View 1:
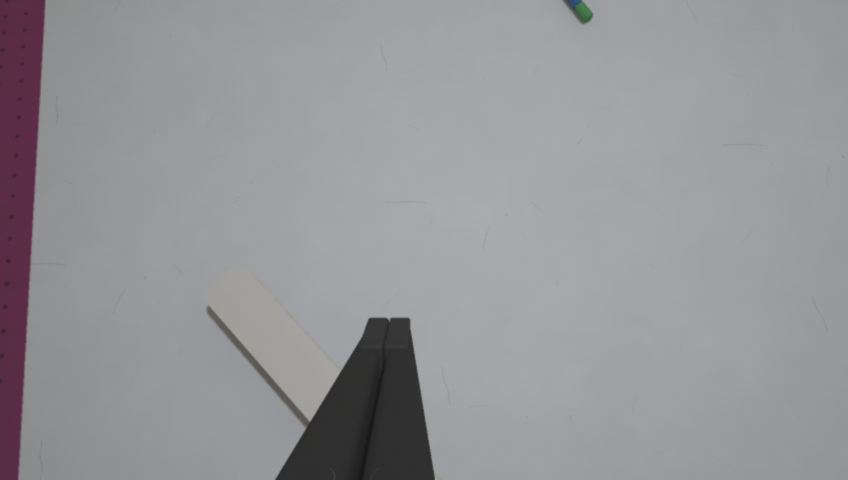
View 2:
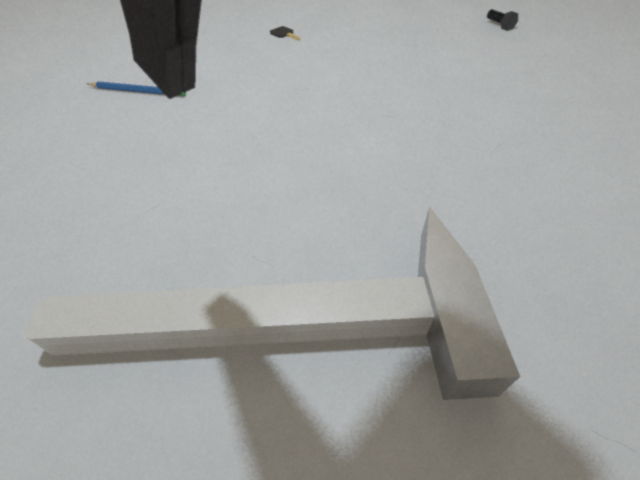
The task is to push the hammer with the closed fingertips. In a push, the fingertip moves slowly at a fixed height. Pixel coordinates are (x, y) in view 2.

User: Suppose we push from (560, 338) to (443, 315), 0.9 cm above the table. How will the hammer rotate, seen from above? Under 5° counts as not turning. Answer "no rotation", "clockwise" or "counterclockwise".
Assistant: no rotation
